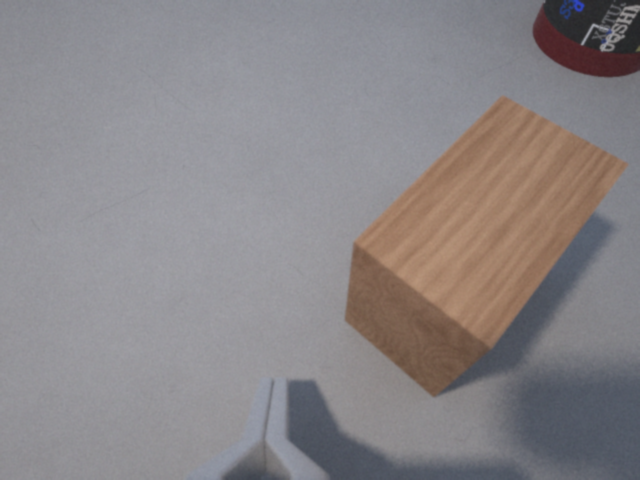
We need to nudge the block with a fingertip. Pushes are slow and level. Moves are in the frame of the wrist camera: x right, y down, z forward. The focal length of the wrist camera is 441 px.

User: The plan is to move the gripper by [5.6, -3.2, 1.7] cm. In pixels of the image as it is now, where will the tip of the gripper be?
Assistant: [430, 291]

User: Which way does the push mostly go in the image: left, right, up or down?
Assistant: right

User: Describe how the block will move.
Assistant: It slides along with almost no turn.

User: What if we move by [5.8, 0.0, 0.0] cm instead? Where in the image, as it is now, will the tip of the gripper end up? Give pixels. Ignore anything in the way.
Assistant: [451, 394]
